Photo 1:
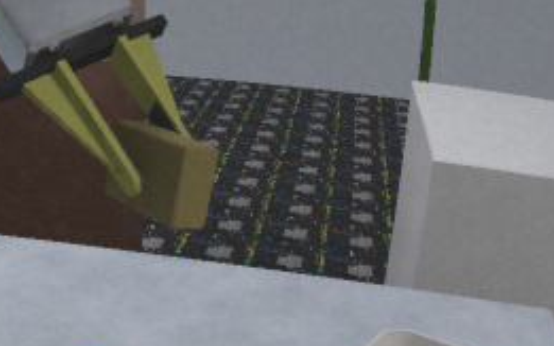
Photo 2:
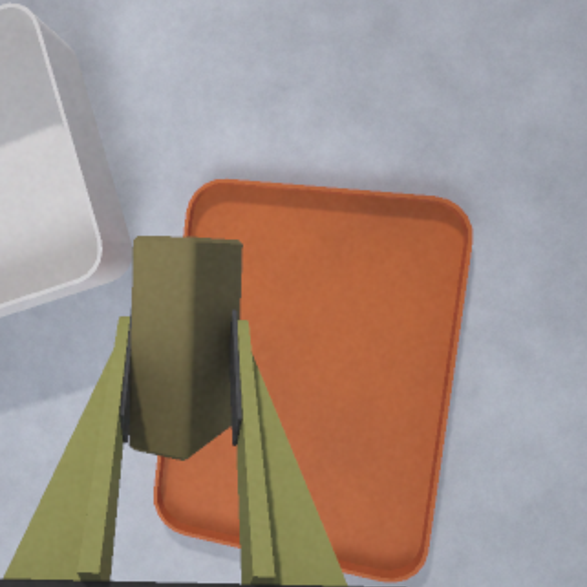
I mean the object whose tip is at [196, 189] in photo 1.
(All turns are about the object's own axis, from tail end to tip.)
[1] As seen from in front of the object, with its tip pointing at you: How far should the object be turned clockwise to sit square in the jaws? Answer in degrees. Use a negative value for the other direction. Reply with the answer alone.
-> -26
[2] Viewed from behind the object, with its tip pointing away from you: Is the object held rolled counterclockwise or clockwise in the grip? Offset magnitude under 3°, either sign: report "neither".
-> counterclockwise
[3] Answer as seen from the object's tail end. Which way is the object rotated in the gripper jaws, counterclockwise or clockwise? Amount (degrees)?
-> counterclockwise, 26°
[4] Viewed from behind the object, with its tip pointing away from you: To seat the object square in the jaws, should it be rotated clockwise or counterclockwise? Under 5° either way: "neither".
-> clockwise
